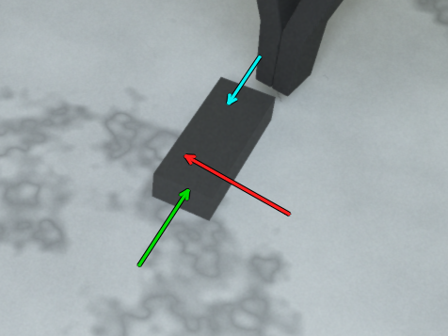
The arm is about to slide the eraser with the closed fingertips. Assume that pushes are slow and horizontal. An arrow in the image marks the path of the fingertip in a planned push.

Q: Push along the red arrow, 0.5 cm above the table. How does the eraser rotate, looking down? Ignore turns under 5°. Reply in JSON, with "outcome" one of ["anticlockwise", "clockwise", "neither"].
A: {"outcome": "clockwise"}
